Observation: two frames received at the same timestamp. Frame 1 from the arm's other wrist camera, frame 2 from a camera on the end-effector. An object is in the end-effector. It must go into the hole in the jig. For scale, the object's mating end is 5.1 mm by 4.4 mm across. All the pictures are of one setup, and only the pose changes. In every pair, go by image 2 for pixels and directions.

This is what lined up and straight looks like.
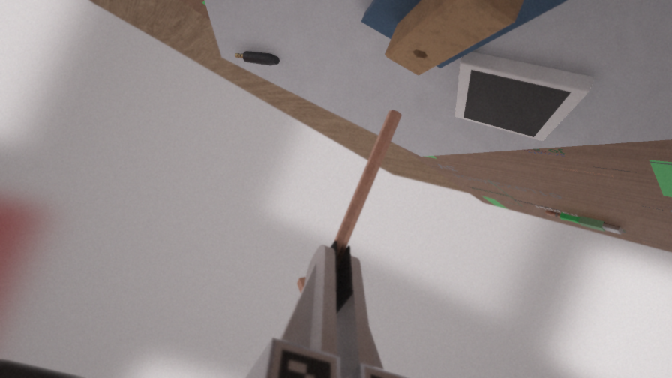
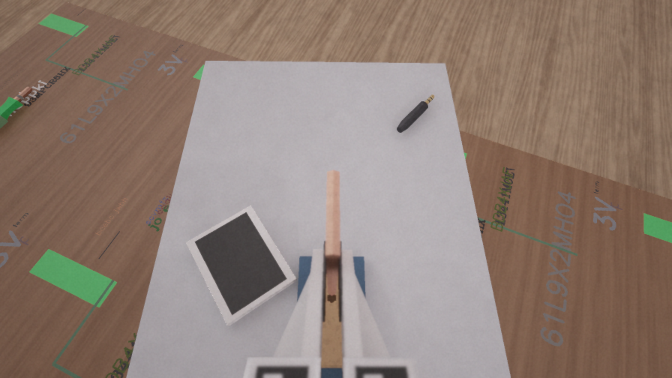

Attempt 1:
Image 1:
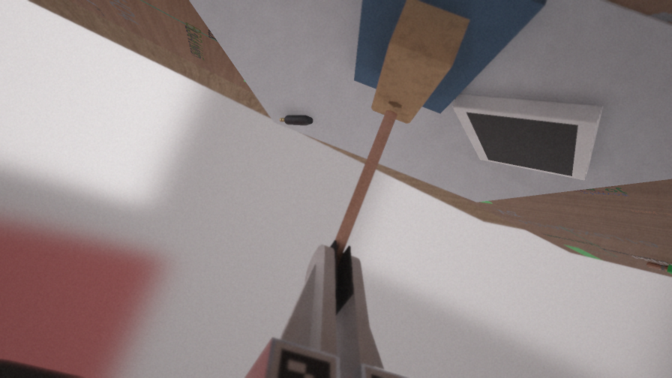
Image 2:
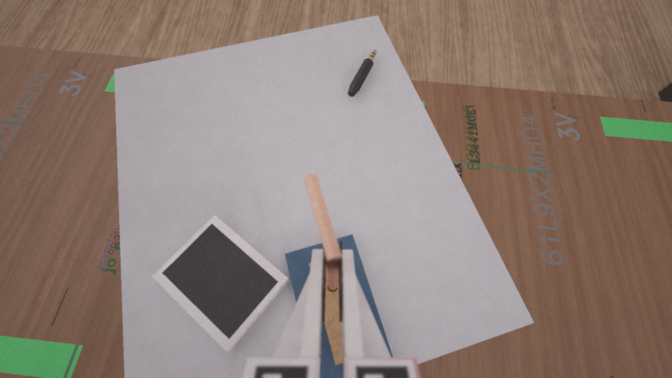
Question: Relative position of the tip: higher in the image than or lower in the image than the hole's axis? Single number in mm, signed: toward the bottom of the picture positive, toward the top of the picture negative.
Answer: -0.2
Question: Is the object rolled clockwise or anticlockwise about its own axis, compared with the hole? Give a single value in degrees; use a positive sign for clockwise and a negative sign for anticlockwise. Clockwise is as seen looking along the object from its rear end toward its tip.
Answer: 0
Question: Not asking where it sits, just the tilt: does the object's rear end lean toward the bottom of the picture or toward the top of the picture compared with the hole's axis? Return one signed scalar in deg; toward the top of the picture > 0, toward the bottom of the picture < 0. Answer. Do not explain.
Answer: 0
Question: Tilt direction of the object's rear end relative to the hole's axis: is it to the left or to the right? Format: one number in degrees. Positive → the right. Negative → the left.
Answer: 0
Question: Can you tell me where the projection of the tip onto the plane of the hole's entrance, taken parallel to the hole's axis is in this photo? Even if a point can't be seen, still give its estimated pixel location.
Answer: (332, 286)
